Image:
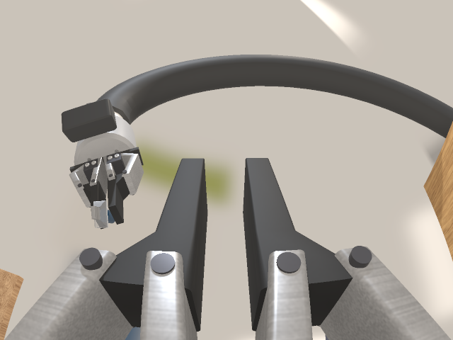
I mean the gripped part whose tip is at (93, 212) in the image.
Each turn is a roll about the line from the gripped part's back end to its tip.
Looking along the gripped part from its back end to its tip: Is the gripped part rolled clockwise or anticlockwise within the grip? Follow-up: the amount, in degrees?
12° anticlockwise
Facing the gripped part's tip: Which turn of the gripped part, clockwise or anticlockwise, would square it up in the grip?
anticlockwise
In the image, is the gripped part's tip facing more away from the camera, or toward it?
toward
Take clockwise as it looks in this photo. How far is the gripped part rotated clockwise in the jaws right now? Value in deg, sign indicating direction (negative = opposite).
12
